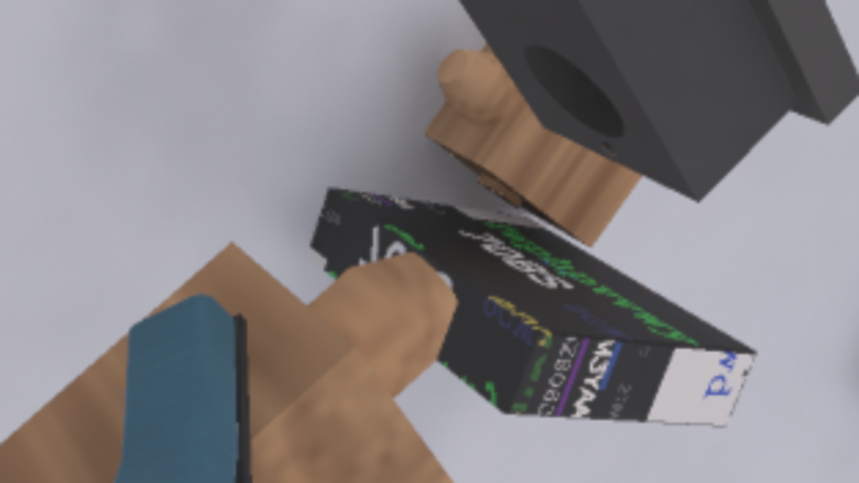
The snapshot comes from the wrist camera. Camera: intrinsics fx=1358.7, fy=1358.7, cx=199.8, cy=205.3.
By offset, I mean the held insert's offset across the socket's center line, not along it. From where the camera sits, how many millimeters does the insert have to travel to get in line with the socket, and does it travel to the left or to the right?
3.4 mm, to the left

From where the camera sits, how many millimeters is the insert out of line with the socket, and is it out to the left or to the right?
3.4 mm, to the right

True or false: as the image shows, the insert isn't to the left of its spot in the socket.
True

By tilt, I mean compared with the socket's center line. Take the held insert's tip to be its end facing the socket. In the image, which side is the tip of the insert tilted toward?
Right

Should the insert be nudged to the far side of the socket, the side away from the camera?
Yes

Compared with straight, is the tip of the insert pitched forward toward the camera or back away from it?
The tip is pitched back away from the camera.

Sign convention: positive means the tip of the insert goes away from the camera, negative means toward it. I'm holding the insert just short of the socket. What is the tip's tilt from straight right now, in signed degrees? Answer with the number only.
3

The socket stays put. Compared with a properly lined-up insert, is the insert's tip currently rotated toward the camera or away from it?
The tip is rotated 3° away from the camera.
